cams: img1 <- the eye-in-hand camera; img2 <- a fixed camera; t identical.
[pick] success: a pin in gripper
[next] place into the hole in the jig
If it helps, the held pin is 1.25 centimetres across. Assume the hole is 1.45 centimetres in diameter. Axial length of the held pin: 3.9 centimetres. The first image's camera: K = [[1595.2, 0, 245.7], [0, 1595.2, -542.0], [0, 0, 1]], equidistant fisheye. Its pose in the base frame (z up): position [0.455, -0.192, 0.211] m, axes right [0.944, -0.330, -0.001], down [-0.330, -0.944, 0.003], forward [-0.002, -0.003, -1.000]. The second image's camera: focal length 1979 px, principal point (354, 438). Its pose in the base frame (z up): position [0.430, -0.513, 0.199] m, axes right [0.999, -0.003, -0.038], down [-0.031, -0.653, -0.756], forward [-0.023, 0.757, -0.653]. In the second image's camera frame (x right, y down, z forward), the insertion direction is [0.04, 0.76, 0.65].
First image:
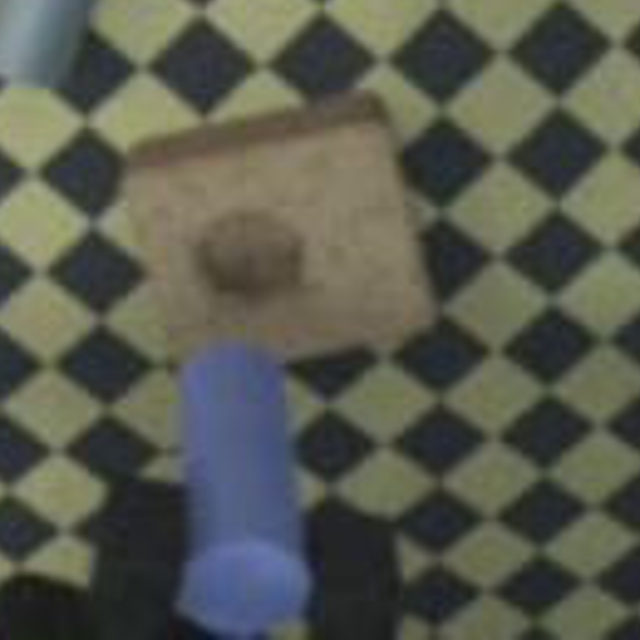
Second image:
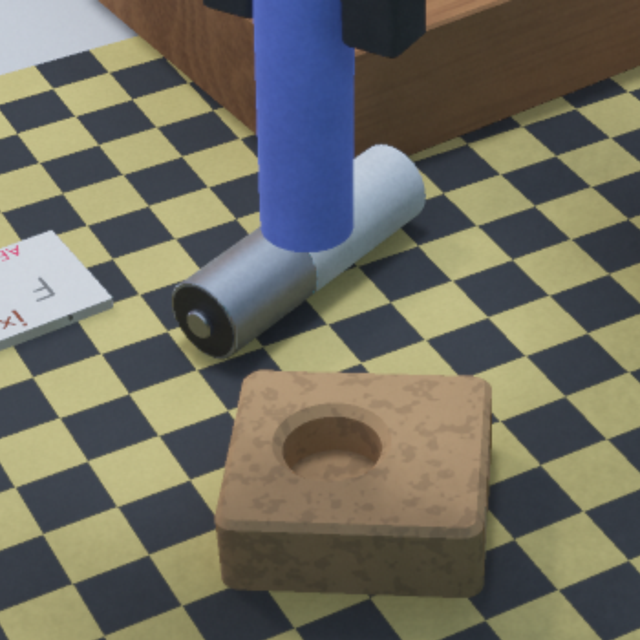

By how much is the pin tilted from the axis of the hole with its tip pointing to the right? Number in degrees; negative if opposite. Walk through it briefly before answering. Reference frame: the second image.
Tip at (307, 225)
30 mm back along its center line: (304, 25)
If it were straight, that would be at (293, 25)
The difference has a component of 10.3 px to the right
At about 8.06 px/mm, that's 10.3 / 8.06 = 1.3 mm
Its tail end leans asin(1.3 / 30) = 2° that way, so its tip points to the left
Final answer: -2

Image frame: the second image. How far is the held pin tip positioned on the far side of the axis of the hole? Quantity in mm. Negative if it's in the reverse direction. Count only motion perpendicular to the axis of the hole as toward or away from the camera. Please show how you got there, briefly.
The second image: tip at (307, 225), hole at (331, 441)
The first image: tip at (231, 384), hole at (253, 262)
Let g be the gap along the axis, d the offset away from the second image's camera, and s the offset to the right in the second image
s ≈ -1.5 mm
In the second image it looks 29.0 mm out along the axis: 0.76 g + 0.65 d = 29.0
In the first image it looks 15.0 mm out along the axis: 0.49 g - 0.81 d - 0.32 s = 15.0
Solving: g = 35.3 mm, d = 3.4 mm
Final answer: 3.4

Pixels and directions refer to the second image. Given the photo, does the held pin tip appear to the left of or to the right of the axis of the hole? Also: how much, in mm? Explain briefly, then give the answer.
Tip at (307, 225), hole at (331, 441)
Gap along the axis ≈ 35.5 mm
Pushed straight in, it lands at (320, 427)
Its miss has a component of 10.6 px to the left
Scale that way ≈ 6.9 px/mm
Offset = 10.6 / 6.9 = 1.5 mm
Final answer: left, 1.5 mm

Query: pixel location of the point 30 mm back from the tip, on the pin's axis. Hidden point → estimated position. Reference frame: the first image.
(240, 535)

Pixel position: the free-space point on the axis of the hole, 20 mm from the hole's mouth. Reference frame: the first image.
(253, 336)

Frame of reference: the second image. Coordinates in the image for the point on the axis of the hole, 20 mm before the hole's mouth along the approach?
(325, 331)

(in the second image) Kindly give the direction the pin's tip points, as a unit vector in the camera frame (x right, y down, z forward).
[0.00, 0.76, 0.65]

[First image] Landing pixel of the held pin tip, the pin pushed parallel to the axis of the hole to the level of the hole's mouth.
(233, 246)

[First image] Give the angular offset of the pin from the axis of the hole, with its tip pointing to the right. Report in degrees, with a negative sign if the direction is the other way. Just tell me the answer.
-2

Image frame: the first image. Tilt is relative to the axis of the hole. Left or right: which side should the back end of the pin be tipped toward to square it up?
Left
